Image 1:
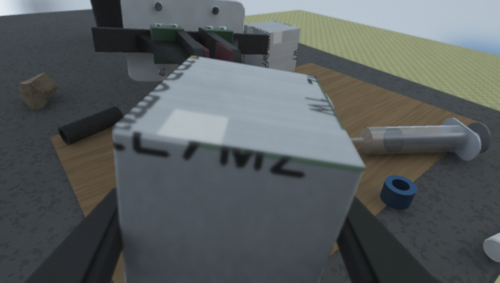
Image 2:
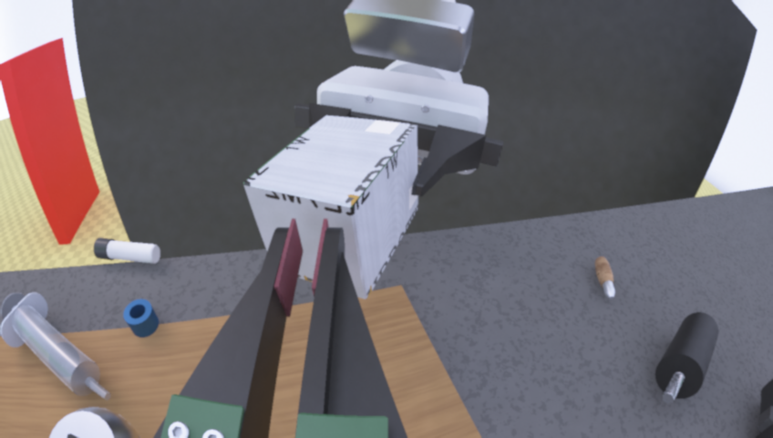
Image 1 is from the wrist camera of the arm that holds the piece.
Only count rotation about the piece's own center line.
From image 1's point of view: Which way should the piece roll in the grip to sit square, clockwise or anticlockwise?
anticlockwise

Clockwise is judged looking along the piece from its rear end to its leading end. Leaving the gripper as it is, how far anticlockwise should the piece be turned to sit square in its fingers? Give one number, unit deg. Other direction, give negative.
+7
